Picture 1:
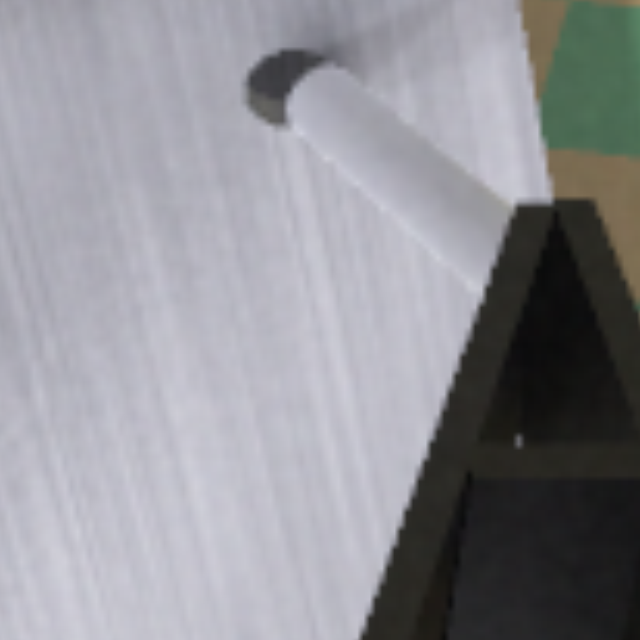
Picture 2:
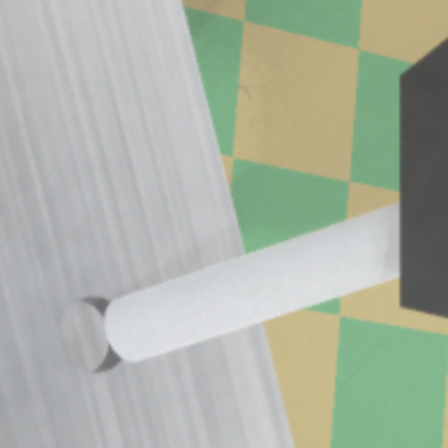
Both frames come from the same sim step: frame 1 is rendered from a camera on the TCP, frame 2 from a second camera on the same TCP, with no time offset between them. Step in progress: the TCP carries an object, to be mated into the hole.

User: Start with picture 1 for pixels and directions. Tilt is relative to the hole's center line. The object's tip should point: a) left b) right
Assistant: b

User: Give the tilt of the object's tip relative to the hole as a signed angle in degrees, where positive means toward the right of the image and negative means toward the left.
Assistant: -19°

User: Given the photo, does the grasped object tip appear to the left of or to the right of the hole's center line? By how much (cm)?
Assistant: Right, 0.16 cm

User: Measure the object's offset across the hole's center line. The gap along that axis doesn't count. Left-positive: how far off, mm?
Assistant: -1.6 mm

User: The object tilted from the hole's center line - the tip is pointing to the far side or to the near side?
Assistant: Far side

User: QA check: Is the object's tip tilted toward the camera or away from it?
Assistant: The tip is tilted 4° away from the camera.
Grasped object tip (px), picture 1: [323, 102]
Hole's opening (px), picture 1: [290, 88]
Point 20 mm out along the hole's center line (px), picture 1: [345, 305]
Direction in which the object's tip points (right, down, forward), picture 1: [-0.29, -0.28, 0.91]
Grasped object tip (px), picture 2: [127, 329]
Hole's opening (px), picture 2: [95, 334]
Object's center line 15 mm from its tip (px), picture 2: [293, 274]
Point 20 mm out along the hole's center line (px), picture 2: [249, 308]
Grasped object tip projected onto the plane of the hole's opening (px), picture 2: [115, 331]
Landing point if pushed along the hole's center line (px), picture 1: [318, 85]

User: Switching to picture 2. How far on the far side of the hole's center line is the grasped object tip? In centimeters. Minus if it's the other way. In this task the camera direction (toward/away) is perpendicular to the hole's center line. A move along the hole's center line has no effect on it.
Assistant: 0.16

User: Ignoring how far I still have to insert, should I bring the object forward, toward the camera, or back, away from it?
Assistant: I should bring it forward.
